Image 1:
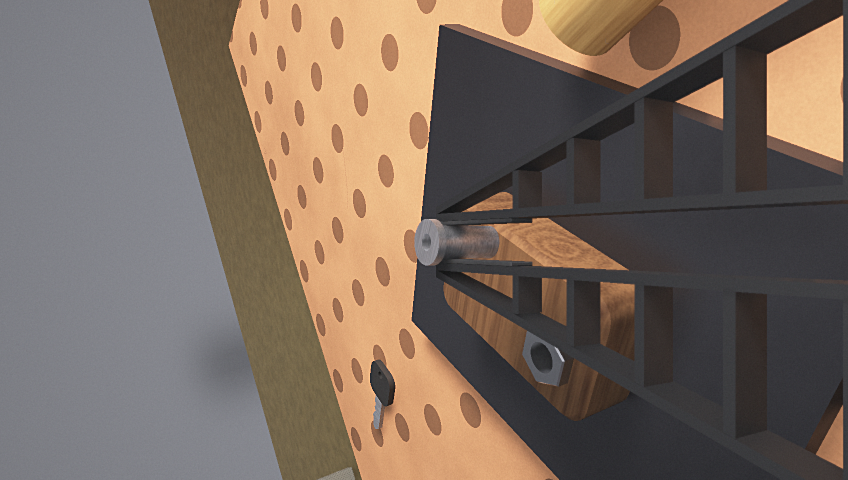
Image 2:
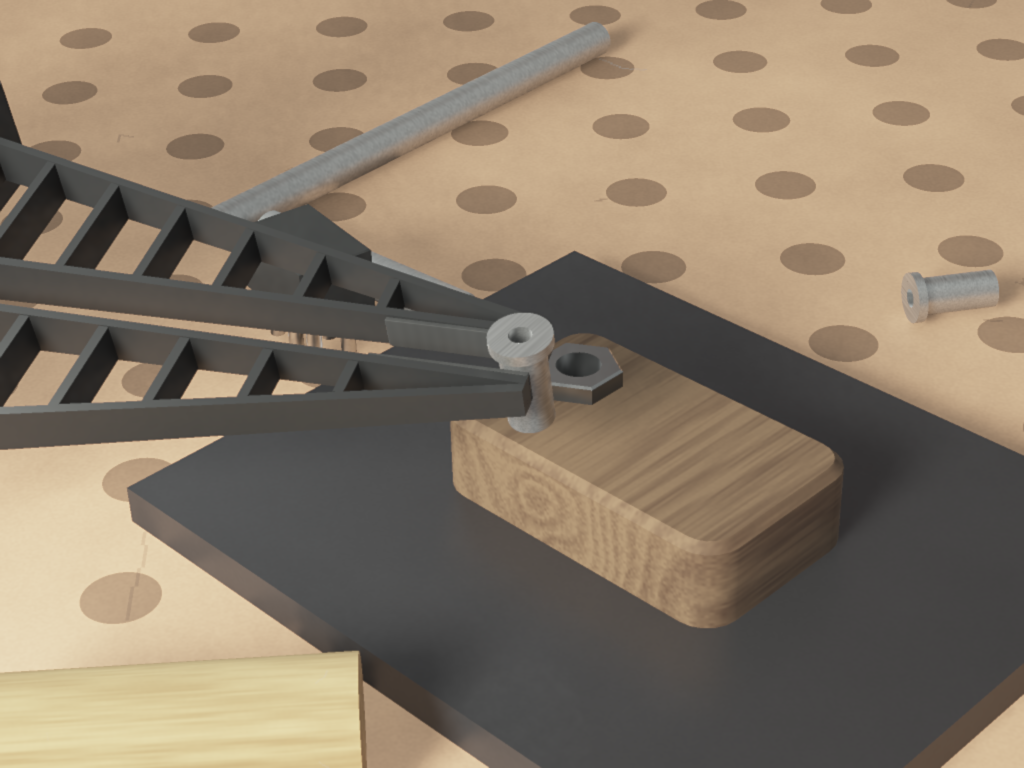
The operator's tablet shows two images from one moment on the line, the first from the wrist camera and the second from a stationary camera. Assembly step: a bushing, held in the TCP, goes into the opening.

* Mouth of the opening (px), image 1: (541, 357)
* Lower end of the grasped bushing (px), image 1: (489, 242)
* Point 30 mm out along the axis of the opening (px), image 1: (443, 393)
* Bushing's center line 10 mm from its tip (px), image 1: (455, 242)
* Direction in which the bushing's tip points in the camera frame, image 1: [0.86, 0.00, 0.52]
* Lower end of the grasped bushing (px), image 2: (531, 416)
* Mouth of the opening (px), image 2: (578, 364)
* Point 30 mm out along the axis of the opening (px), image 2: (577, 218)
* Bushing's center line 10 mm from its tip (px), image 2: (525, 372)
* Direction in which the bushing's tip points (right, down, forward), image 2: [0.11, 0.73, 0.68]
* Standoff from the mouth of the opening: 10 mm
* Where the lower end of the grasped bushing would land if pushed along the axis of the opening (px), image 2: (532, 464)
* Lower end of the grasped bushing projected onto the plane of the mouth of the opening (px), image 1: (520, 234)

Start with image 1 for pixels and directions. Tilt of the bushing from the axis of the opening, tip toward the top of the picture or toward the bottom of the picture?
Down

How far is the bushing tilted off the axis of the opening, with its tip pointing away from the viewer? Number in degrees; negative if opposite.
5

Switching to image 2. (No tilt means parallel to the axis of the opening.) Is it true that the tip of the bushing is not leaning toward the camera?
Yes
